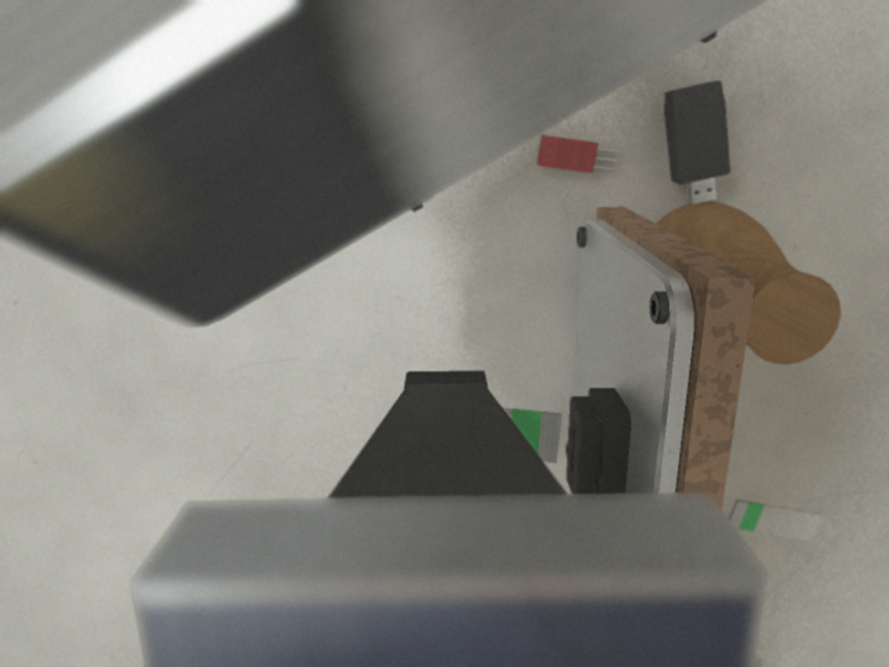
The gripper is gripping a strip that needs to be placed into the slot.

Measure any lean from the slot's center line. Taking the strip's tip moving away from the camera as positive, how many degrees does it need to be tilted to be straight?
7°

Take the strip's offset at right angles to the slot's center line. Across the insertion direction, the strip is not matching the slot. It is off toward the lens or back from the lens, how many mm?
Toward the lens, 26.5 mm.

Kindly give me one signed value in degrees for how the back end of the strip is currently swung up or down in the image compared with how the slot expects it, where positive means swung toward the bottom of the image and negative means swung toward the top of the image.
-7°

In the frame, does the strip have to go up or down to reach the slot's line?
It has to go down in the frame.
